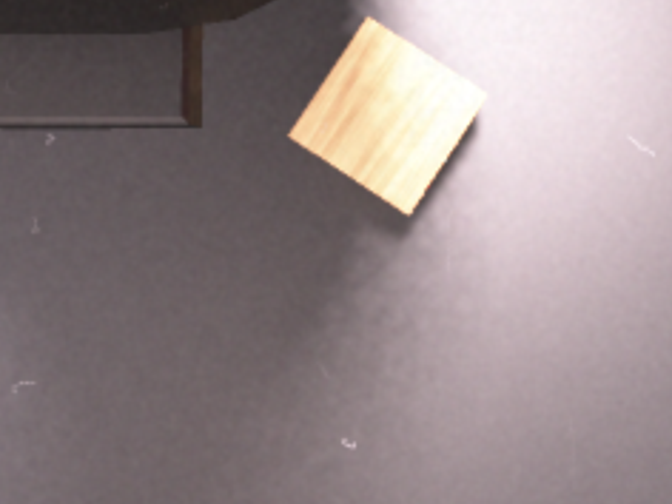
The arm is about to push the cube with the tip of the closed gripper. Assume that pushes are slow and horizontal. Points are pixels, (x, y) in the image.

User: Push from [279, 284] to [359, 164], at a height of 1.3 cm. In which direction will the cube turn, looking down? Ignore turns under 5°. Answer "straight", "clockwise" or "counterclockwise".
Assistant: straight
